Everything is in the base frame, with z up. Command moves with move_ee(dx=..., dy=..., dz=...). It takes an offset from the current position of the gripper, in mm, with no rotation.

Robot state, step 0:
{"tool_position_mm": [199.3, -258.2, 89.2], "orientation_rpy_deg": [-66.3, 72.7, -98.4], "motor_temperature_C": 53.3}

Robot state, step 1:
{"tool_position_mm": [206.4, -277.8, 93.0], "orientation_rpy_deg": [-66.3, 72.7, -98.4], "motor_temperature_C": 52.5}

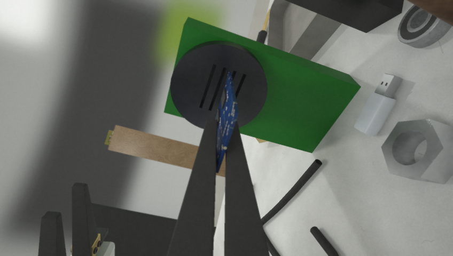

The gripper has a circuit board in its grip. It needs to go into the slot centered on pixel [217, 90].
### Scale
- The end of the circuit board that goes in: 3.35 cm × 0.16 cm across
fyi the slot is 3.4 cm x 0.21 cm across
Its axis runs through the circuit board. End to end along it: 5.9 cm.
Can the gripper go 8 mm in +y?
move_ee(dx=0.0, dy=8.0, dz=0.0)
